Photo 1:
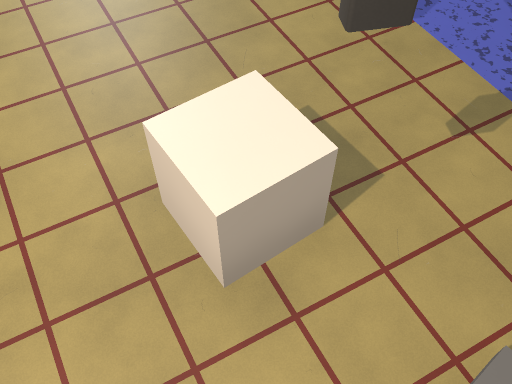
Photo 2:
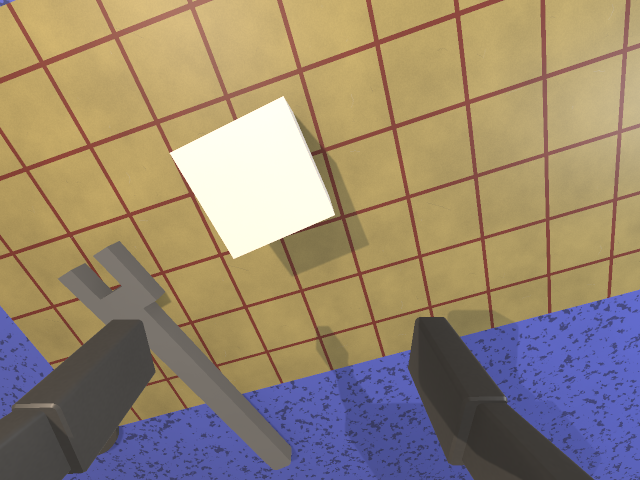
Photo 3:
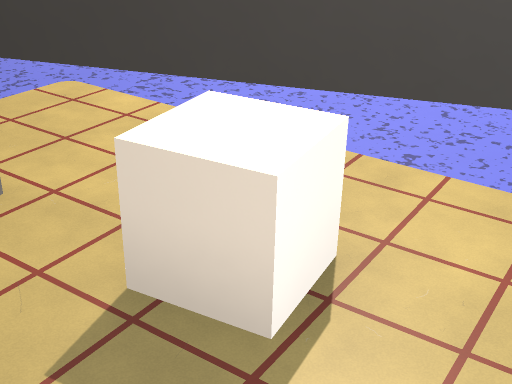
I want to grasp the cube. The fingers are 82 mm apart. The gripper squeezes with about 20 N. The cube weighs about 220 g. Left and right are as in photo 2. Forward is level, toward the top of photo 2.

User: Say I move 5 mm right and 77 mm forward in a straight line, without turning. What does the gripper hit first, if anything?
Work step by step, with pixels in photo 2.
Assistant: Path of the gripper's tip: (282, 345) to (287, 60)
Height above the table: 133 mm to 133 mm
Nothing is in the way.
Answer: Nothing
